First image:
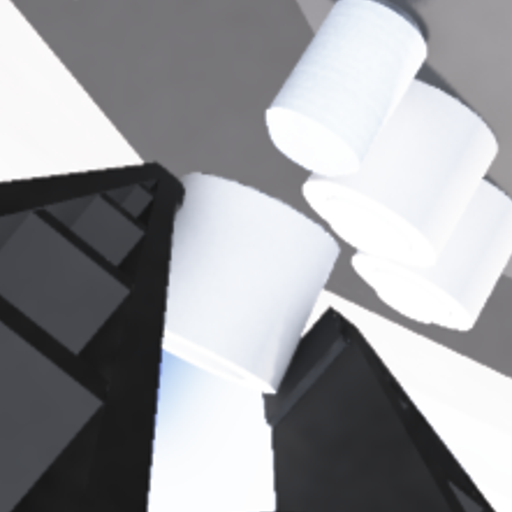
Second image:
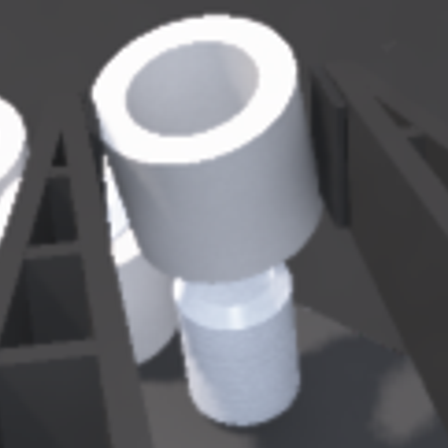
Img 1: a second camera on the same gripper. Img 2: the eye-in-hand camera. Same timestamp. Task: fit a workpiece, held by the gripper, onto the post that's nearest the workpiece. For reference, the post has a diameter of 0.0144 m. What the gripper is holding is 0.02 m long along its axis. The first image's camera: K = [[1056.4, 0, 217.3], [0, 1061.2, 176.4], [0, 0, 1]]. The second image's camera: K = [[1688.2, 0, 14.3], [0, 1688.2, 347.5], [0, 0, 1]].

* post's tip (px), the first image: (304, 153)
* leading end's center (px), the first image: (260, 214)
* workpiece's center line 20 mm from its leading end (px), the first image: (194, 353)
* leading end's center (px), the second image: (226, 211)
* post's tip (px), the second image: (230, 275)
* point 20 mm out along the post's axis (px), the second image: (215, 156)
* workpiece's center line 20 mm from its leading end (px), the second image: (191, 89)
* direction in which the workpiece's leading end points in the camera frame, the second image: [0.29, 0.61, 0.74]
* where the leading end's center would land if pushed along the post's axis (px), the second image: (234, 270)
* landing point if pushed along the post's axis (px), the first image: (299, 151)
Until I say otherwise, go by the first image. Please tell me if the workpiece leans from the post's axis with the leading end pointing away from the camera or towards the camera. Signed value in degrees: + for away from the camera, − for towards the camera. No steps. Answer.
0
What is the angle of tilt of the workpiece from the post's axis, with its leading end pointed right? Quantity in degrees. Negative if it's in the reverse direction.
-6
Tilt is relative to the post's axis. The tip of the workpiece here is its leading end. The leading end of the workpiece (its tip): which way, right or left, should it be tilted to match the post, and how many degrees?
Right, 6°
